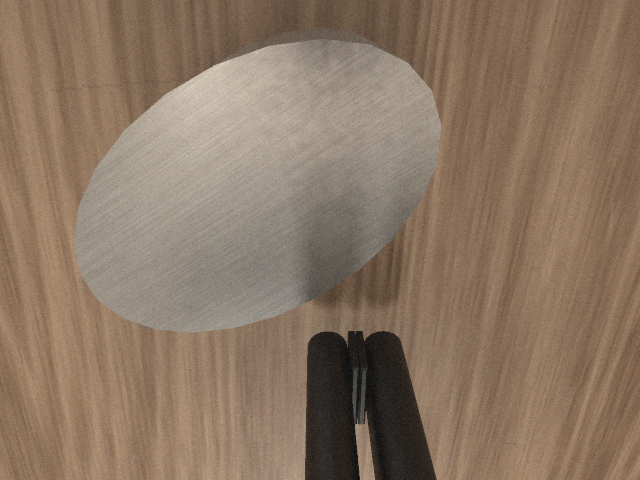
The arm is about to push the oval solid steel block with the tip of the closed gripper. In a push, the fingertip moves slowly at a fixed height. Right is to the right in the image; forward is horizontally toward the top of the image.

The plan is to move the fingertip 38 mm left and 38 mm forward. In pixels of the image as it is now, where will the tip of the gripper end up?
[187, 220]

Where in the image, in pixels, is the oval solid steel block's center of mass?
[260, 171]

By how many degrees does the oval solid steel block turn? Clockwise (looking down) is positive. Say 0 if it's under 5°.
36
